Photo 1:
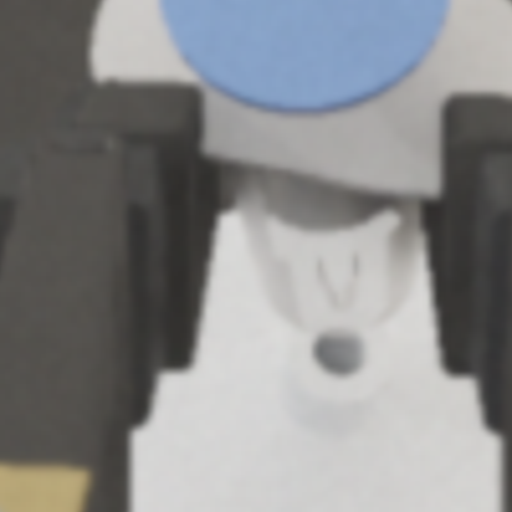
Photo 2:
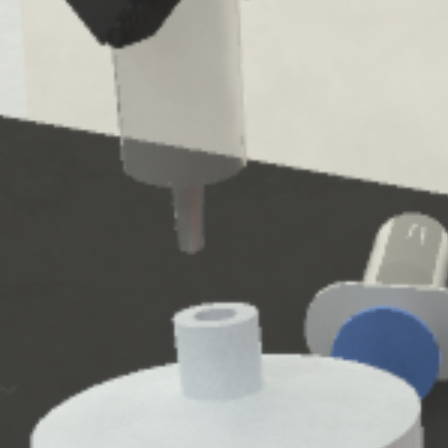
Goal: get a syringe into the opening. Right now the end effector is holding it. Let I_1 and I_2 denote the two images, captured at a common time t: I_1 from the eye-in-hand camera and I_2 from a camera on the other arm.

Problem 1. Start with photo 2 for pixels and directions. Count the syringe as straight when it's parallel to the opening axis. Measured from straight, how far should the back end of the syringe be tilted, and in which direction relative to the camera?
13°, away from the camera

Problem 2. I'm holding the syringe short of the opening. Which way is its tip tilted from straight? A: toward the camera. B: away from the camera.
B

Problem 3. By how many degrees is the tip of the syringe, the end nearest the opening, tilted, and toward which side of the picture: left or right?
2° to the left

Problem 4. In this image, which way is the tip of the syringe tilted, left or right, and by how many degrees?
Left, 2 degrees

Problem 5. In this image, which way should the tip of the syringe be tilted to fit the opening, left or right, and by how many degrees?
Right, 2 degrees

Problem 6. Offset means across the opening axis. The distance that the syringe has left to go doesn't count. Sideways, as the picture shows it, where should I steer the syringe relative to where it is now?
Further right

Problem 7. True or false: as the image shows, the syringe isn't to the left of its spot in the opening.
False
